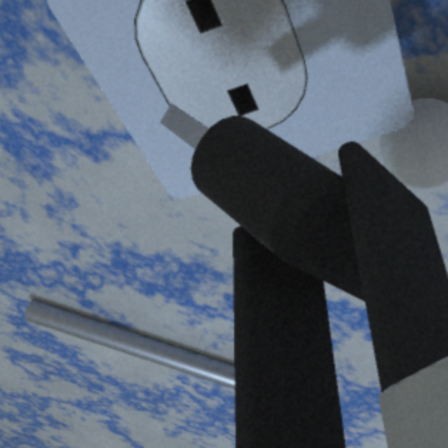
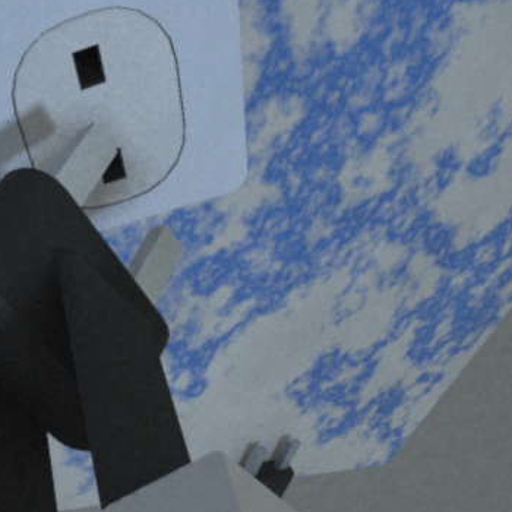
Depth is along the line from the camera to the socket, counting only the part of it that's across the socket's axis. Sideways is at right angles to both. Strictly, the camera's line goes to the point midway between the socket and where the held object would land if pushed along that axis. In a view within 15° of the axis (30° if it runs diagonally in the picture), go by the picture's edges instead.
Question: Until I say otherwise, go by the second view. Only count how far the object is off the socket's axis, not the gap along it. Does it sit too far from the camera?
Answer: No.
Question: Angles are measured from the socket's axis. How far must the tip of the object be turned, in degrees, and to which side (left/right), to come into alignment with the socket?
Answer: 32 degrees, left
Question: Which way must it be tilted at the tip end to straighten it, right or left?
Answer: left
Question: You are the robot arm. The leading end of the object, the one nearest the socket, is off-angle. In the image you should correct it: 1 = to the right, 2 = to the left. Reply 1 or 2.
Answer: 2
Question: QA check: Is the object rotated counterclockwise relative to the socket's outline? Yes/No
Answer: Yes
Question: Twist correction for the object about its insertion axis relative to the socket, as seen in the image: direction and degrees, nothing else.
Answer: clockwise 25°
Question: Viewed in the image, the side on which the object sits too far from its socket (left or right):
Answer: Right
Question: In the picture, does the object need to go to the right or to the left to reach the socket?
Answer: It needs to go to the left.
